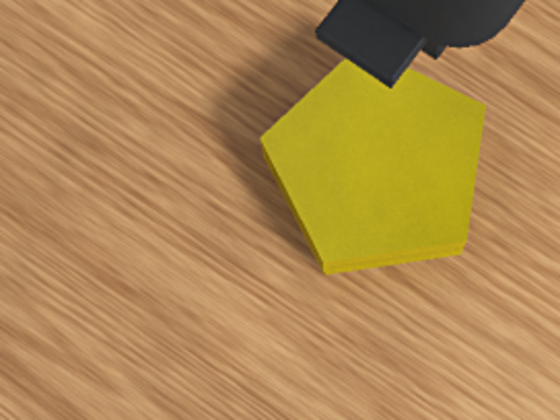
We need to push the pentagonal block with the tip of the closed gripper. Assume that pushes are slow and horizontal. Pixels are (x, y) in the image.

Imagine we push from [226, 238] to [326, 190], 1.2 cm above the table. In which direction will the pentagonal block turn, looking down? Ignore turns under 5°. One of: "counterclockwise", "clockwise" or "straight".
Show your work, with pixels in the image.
In the image, it goes mostly right.
The center of mass is at [378, 165].
The push's line passes through the center of mass.
Pushing right, through the center of mass, slides it with almost no turn.
Answer: straight
